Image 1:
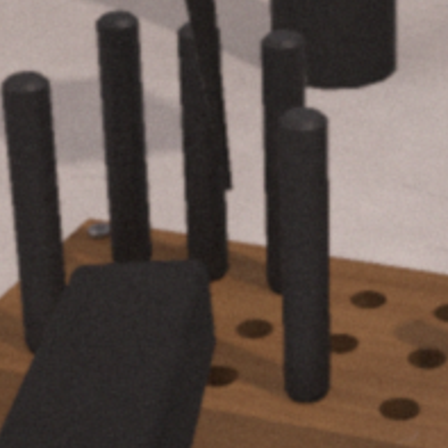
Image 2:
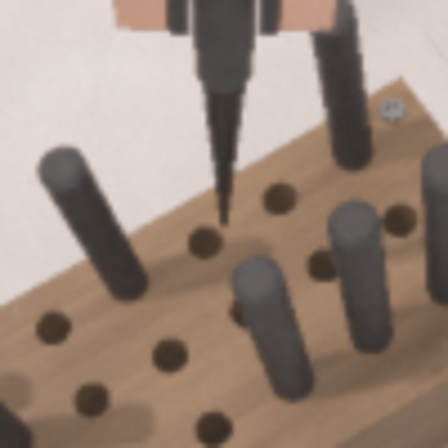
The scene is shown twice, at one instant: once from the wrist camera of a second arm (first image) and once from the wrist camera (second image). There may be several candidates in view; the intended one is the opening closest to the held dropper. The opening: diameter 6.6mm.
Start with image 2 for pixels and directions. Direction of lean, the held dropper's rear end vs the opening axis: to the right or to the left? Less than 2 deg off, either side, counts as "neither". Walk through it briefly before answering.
Leading end at [224, 223]
50 mm back along its center line: [224, 49]
If it were straight, that would be at [163, 60]
The difference has a component of 60.4 px to the right
At about 8.03 px/mm, that's 60.4 / 8.03 = 7.5 mm
Its rear end leans asin(7.5 / 50) = 9° that way, so its leading end points to the left
So: Right

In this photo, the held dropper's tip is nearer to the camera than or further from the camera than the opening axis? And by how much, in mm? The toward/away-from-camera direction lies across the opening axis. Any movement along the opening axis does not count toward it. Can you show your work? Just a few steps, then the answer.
Image 2: leading end at [224, 223], opening at [248, 310]
Image 1: leading end at [229, 189], opening at [254, 328]
Let g be the gap along the axis, d the offset away from image 2's camera, and s the offset to the right in image 2
s ≈ 1.4 mm
In image 2 it looks 14.2 mm out along the axis: 0.37 g + 0.93 d - 0.01 s = 14.2
In image 1 it looks 22.6 mm out along the axis: 0.86 g - 0.43 d + 0.28 s = 22.6
Solving: g = 27.9 mm, d = 4.2 mm
So: Further, 4.2 mm

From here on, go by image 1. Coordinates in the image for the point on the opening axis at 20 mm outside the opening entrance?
[251, 224]

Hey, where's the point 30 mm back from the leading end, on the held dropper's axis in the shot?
[202, 12]

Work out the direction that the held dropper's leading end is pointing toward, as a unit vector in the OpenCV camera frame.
[0.11, 0.95, 0.28]

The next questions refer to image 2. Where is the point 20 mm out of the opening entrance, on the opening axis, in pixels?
[231, 268]

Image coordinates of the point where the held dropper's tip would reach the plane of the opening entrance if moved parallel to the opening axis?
[248, 287]

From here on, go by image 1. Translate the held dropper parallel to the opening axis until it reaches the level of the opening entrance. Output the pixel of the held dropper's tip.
[234, 337]

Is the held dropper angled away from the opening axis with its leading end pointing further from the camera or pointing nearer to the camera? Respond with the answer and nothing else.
Nearer

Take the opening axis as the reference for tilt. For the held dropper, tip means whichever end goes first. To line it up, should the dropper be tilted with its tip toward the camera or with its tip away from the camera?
Tilt it 6° with its tip away from the camera.

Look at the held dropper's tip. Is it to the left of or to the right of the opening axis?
Left

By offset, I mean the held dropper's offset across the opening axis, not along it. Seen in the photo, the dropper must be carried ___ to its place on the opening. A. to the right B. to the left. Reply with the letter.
A
